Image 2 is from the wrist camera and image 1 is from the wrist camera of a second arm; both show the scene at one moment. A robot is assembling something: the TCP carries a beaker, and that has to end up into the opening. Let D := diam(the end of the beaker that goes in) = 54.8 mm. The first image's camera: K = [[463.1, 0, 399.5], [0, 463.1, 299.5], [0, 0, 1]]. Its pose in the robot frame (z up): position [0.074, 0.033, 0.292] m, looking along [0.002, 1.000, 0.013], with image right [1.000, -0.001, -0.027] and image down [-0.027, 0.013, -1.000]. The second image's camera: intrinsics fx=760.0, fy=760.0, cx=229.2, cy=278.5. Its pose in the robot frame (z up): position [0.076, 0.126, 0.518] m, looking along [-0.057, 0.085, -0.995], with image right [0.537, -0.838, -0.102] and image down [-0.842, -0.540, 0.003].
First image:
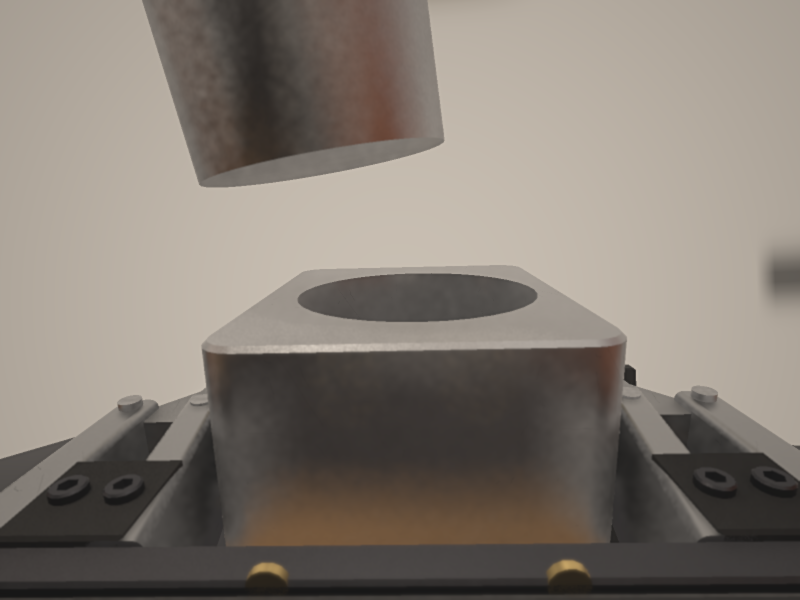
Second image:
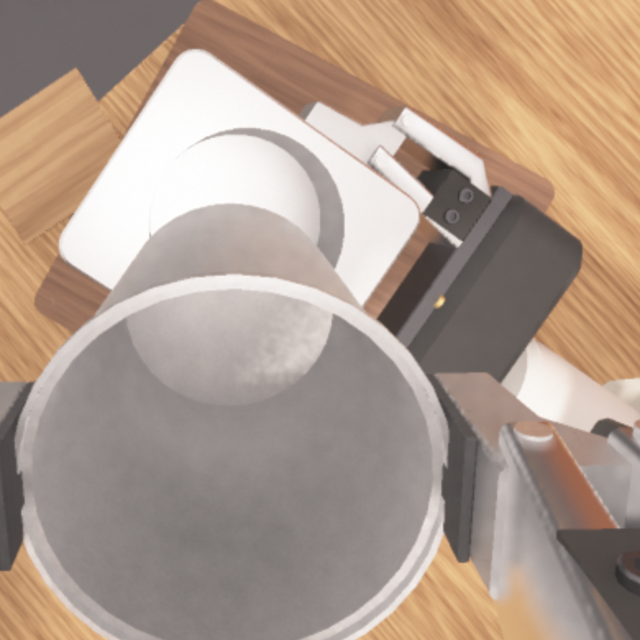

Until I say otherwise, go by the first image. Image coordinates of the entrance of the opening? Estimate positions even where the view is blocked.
[416, 291]

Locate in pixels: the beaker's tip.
[325, 164]

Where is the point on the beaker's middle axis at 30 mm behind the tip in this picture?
[295, 22]

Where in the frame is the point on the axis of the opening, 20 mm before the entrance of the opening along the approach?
[414, 210]

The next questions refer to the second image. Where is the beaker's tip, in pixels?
[229, 308]

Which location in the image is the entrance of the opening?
[247, 227]

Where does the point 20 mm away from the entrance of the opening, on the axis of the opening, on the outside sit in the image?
[256, 232]

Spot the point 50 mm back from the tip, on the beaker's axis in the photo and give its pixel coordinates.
[230, 385]

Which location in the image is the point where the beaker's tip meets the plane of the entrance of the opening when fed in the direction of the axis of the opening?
[220, 291]

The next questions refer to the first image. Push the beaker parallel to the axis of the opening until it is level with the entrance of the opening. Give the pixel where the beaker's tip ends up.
[333, 296]

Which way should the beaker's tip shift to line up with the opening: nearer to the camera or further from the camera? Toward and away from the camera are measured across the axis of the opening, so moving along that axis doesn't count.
Further

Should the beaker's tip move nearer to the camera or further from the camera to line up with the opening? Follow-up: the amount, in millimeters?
Further, 2.2 mm

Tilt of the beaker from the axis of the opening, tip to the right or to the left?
Right

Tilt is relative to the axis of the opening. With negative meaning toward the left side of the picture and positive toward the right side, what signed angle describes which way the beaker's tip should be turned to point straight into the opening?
-9°
